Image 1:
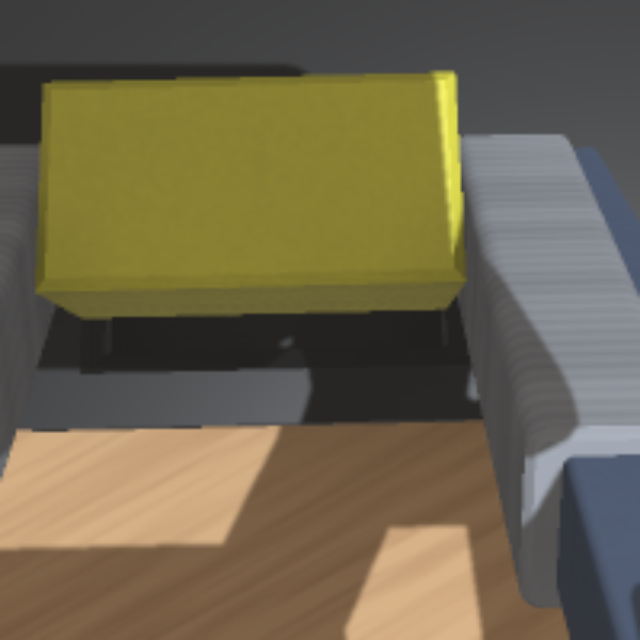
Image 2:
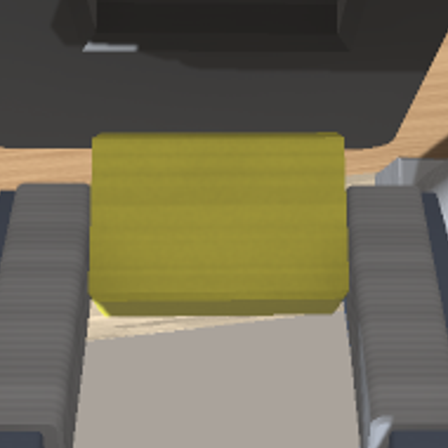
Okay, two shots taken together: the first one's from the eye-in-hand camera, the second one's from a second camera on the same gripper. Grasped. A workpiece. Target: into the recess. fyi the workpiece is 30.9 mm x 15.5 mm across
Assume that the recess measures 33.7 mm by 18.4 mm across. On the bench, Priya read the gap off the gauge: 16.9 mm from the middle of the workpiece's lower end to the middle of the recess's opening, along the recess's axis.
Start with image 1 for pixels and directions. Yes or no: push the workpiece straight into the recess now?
Yes. It's lined up and straight, so guide it straight in.
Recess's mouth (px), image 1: (273, 253)
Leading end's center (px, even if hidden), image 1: (263, 224)
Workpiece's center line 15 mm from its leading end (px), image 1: (253, 191)
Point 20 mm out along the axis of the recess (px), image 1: (265, 217)
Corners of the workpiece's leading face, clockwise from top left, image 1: (98, 150), (427, 142), (434, 300), (94, 309)
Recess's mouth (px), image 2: (217, 24)
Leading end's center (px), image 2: (218, 147)
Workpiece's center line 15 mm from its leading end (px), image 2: (219, 263)
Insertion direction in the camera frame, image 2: [-0.01, -0.96, 0.29]
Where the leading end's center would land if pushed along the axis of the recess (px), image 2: (219, 24)
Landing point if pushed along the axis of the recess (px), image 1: (270, 253)
